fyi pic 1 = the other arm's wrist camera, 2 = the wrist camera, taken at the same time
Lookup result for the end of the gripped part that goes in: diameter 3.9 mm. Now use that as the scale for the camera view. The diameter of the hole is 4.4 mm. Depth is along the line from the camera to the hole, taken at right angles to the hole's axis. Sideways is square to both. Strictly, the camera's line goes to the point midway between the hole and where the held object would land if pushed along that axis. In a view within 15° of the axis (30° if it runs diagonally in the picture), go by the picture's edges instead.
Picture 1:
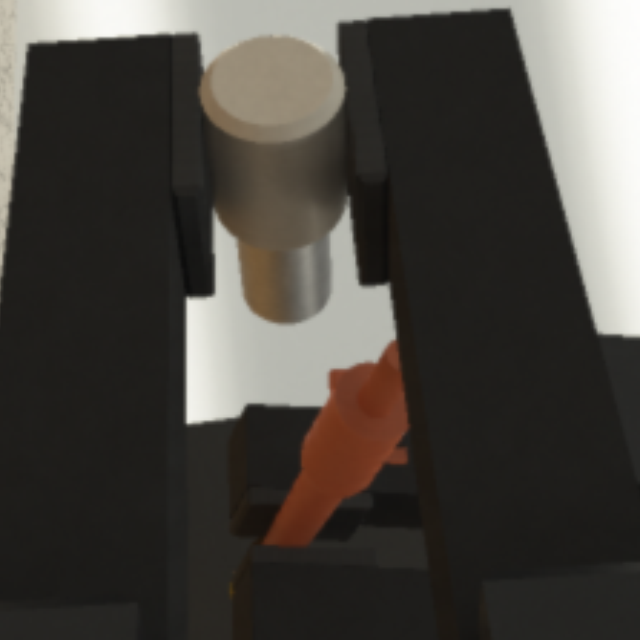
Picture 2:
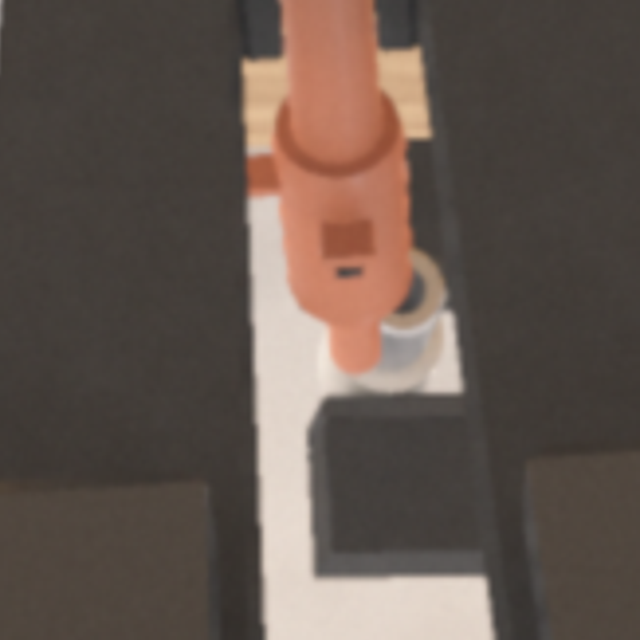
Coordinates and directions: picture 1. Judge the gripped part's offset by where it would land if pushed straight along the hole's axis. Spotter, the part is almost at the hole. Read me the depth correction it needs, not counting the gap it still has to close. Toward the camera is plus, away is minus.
+8 mm

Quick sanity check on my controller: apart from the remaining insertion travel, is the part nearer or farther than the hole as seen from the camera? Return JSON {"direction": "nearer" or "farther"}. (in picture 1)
{"direction": "farther"}

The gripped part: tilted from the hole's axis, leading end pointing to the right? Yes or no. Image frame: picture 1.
yes

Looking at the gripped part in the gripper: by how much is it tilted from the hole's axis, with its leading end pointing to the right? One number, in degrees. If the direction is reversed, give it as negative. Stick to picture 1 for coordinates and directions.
15.2

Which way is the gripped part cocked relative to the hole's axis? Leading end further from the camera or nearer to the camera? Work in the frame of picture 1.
nearer
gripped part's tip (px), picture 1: [404, 355]
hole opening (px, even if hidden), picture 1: [286, 288]
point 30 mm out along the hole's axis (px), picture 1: [299, 462]
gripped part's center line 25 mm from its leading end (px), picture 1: [341, 453]
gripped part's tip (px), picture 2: [355, 351]
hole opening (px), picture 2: [401, 289]
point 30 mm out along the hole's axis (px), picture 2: [446, 166]
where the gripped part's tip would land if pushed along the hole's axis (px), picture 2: [330, 427]
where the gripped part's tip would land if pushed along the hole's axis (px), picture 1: [407, 215]
